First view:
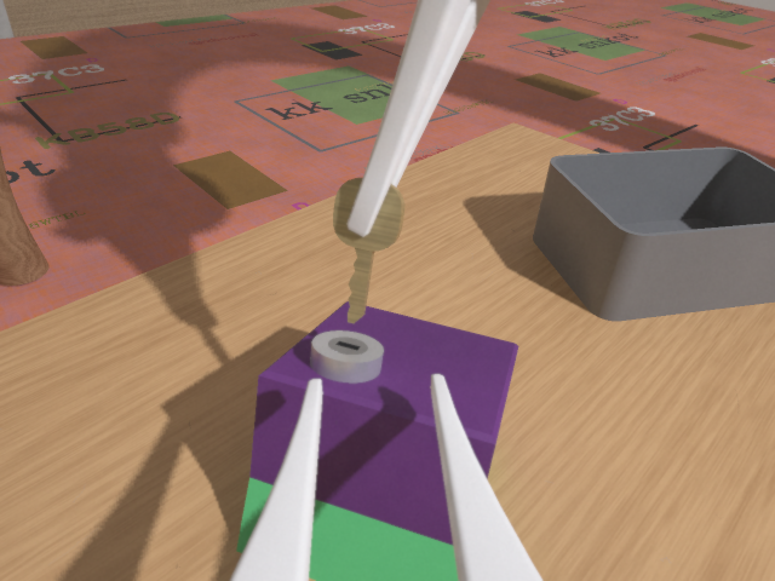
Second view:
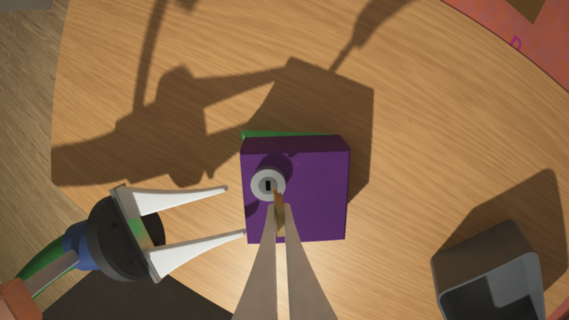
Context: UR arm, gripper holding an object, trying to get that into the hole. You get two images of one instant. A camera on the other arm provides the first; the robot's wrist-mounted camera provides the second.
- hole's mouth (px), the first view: (348, 345)
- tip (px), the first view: (352, 321)
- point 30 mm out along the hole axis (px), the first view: (360, 256)
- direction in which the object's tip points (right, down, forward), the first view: [-0.16, 0.95, 0.26]
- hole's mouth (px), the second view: (268, 185)
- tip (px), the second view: (274, 188)
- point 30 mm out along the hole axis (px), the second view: (267, 206)
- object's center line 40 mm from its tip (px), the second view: (279, 218)
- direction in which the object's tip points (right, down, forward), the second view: [-0.11, -0.31, 0.94]
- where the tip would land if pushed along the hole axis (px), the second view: (274, 184)
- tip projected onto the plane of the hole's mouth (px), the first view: (349, 340)
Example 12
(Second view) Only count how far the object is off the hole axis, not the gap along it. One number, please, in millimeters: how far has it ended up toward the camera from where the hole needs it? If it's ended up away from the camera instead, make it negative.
+1.3 mm
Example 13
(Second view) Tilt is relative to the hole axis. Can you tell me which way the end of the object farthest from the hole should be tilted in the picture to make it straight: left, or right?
Left
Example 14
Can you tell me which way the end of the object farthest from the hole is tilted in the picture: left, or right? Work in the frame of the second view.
Right
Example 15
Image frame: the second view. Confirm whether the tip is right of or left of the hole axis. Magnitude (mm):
right, 4.1 mm
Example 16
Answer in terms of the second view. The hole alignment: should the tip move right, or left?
left
